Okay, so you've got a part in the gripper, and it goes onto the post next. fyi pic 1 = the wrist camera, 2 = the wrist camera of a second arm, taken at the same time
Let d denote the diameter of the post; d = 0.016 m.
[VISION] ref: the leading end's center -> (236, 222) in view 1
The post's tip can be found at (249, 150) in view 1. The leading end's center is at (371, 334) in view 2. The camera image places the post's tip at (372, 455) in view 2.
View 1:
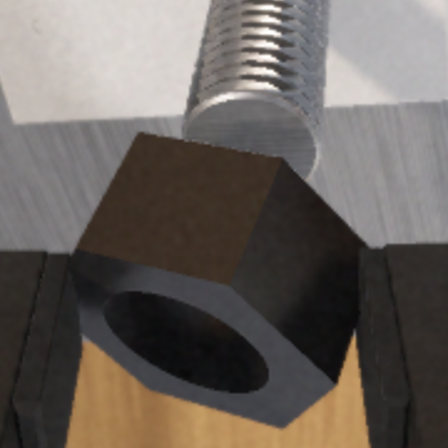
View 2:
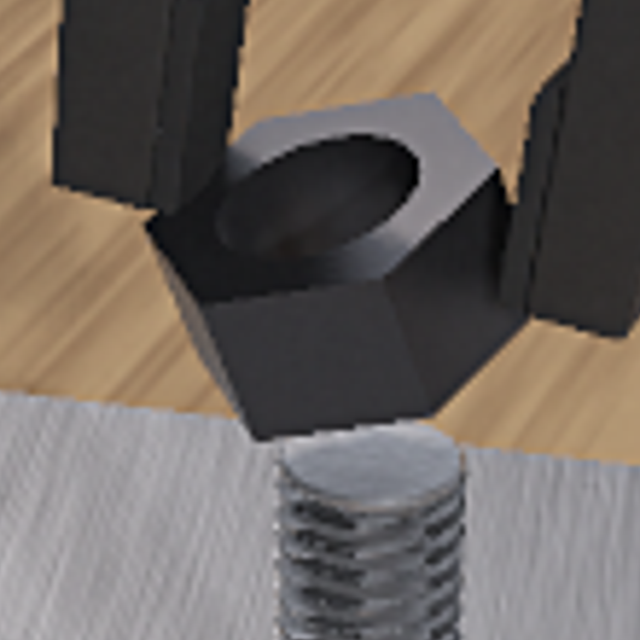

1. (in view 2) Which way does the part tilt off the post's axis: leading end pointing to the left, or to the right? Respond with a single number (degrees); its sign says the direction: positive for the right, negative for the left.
19

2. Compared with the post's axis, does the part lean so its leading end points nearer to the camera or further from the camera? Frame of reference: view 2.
Further
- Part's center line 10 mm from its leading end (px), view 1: (199, 309)
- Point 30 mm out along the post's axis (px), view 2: (379, 114)
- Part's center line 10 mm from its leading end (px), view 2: (332, 233)
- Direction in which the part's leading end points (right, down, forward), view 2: [0.23, 0.73, 0.65]
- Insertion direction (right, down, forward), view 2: [-0.08, 0.84, 0.53]
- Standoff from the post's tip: 11.0 mm
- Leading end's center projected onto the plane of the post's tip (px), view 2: (369, 454)
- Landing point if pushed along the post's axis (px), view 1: (247, 150)
